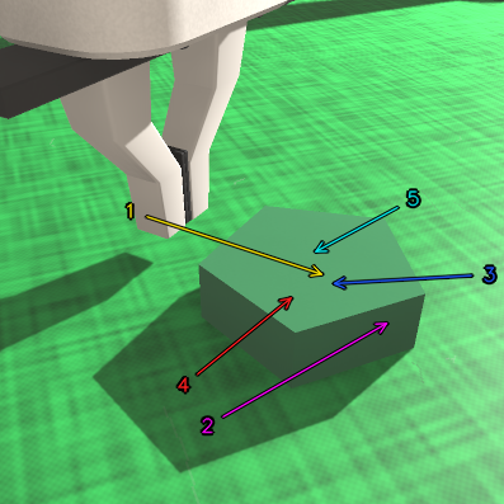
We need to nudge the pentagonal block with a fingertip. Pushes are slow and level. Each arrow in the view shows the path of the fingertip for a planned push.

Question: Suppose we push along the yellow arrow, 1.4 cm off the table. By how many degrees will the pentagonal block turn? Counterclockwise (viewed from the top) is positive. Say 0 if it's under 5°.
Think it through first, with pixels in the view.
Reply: The push goes from (146, 216) to (321, 274).
In the view, it goes mostly right.
The center of mass is at (311, 284). Projected to the push's height, it's at (312, 270).
The push's line passes through the center of mass.
Pushing right, through the center of mass, slides it with almost no turn.
Answer: 0
